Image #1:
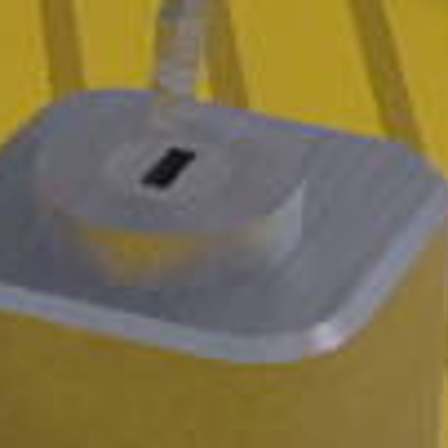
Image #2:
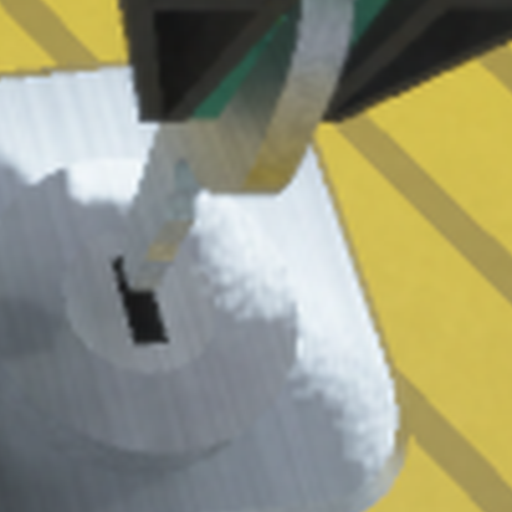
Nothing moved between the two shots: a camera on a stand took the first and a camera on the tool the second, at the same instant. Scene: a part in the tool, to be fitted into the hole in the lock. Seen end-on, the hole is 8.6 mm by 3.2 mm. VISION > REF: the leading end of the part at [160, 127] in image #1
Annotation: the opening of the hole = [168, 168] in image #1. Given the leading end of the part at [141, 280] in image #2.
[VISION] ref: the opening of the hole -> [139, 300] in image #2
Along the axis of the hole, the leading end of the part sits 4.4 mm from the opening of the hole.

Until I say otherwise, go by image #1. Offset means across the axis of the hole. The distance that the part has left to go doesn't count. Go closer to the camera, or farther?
Closer.
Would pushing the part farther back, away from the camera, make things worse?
Yes
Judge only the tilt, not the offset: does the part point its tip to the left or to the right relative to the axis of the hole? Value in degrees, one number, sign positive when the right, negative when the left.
-10
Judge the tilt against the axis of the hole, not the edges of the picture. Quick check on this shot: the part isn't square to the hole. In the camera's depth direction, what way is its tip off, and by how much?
Toward the camera, 17°
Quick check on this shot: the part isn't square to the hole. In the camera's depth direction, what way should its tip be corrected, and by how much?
Away from the camera, 17°
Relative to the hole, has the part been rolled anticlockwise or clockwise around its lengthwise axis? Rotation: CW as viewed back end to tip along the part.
Clockwise
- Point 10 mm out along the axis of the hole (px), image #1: [169, 80]
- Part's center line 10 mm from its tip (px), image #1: [178, 30]
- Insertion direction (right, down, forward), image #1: [0.01, 0.75, 0.66]
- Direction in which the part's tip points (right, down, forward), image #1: [-0.17, 0.90, 0.41]
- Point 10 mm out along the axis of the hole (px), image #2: [173, 258]
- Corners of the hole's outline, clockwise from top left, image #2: [109, 258], [143, 254], [169, 342], [134, 346]
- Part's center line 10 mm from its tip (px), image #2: [168, 202]
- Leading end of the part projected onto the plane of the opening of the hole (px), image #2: [126, 298]
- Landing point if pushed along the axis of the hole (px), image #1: [160, 165]
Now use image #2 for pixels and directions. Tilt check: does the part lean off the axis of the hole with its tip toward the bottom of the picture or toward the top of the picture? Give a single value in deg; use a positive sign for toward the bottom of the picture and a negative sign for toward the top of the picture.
20
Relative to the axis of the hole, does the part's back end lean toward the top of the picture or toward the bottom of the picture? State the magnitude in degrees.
20° up
